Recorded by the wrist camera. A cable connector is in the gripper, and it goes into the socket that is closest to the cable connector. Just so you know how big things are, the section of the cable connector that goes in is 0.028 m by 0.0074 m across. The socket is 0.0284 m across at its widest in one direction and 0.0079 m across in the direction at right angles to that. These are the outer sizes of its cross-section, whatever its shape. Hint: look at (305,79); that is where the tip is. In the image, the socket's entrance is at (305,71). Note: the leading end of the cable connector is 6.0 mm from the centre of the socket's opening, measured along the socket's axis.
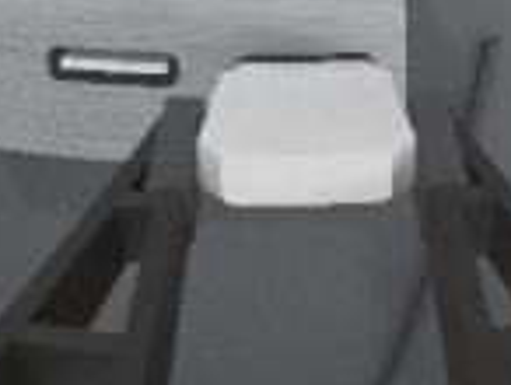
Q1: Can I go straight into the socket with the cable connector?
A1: Yes. It's lined up and straight, so push it straight in.
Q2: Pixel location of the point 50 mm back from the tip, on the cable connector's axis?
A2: (306,175)
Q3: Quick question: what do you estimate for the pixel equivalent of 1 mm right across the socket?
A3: 4.9
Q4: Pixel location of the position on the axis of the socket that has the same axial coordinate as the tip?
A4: (305,79)
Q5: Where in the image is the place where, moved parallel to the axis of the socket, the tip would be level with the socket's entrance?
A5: (305,71)
